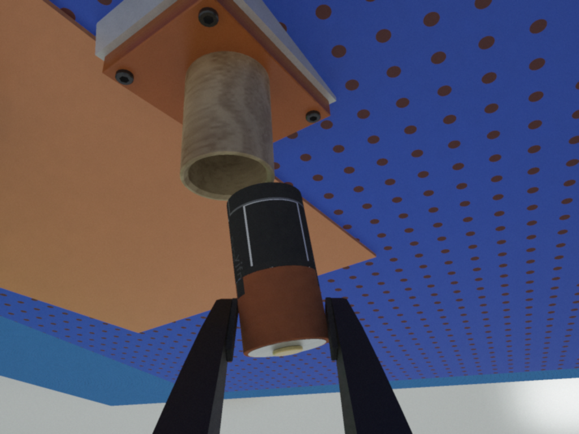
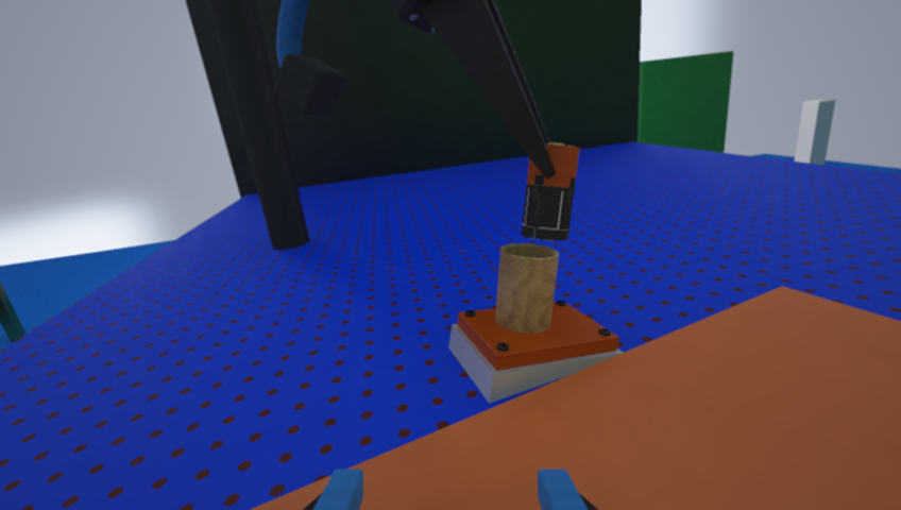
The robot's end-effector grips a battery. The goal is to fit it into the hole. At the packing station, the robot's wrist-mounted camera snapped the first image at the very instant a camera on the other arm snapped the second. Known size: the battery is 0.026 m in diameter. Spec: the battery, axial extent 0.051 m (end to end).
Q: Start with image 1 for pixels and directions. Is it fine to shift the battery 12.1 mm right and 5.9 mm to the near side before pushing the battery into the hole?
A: Not yet. That move goes the wrong way. Tilt the battery's back end 6° left, pivoting on its tip. Shift the battery 12.1 mm left and 5.9 mm to the near side. Then slide it straight in.
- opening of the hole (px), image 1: [228, 179]
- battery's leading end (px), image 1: [264, 200]
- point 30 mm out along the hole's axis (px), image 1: [228, 263]
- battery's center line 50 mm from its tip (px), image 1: [287, 348]
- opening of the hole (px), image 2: [529, 250]
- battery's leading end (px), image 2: [544, 237]
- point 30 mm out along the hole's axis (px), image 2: [534, 195]
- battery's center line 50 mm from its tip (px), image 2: [555, 146]
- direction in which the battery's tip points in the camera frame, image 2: [-0.08, 0.98, 0.19]
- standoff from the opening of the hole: 5.4 mm
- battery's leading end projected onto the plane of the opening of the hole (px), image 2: [543, 246]
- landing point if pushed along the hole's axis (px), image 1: [263, 187]
